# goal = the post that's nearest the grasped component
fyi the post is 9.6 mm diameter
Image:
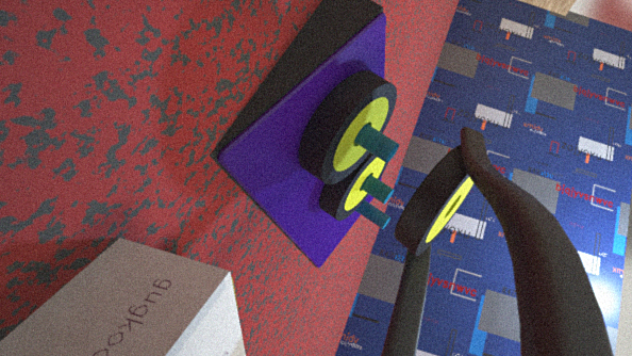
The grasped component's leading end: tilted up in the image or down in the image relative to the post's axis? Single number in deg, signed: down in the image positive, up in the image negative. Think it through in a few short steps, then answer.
Leading end at (431, 190)
10 mm back along its center line: (449, 203)
If it were straight, that would be at (451, 202)
The difference has a component of 1.8 px down in the image
At about 2.37 px/mm, that's 1.8 / 2.37 = 0.8 mm
Its back end leans asin(0.8 / 10) = 5° that way, so its leading end points up in the image
=> -5
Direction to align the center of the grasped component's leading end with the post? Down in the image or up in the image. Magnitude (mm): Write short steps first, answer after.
Leading end at (431, 190), post at (392, 153)
Gap along the axis ≈ 21.3 mm
Pushed straight on, it lands at (391, 164)
Its miss has a component of 9.8 px down in the image
Scale that way ≈ 2.36 px/mm
Offset = 9.8 / 2.36 = 4.2 mm
=> 4.2 mm up
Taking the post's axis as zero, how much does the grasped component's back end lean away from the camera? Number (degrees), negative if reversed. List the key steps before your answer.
If it were straight, the grasped component would be seen about 86° from end-on
It's seen about 79° from end-on
Its back end leans 86 - 79 = 7° closer to the camera, so its leading end points farther from the camera
=> -7
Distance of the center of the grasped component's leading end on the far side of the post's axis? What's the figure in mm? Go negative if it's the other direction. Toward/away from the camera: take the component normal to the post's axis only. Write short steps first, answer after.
Leading end at (431, 190), post at (392, 153)
Gap along the axis ≈ 21.3 mm
Pushed straight on, it lands at (391, 164)
Its miss has a component of 4.7 px farther from the camera
Scale that way ≈ 0.5 px/mm
Offset = 4.7 / 0.5 = 9.4 mm
=> 9.4
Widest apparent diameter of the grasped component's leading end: 117 px
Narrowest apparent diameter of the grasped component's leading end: 23 px
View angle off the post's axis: 77 deg
